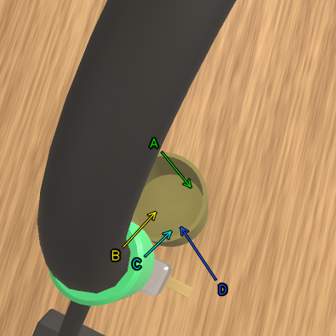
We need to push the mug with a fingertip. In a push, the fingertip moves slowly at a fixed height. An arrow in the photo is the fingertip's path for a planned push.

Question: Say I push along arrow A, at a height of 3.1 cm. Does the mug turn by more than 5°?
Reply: Yes.
